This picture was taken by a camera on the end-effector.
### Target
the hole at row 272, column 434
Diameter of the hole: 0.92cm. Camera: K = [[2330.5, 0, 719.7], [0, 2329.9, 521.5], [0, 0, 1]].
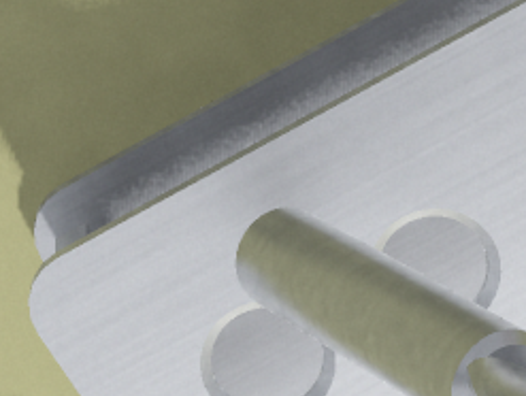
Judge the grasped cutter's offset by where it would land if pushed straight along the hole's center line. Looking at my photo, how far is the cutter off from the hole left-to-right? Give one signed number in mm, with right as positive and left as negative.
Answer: -11.4 mm
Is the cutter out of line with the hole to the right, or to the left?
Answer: left
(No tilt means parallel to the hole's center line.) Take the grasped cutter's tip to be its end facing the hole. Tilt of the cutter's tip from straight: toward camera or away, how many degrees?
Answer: Toward, 6°
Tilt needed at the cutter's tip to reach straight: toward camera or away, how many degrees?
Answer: Away, 6°
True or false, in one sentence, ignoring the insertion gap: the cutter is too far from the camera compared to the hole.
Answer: False, it is not too far from the camera.
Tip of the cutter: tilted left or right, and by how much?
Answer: Left by 22°
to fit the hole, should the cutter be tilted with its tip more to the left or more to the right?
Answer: right
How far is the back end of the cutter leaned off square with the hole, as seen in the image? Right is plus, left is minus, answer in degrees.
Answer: 22°
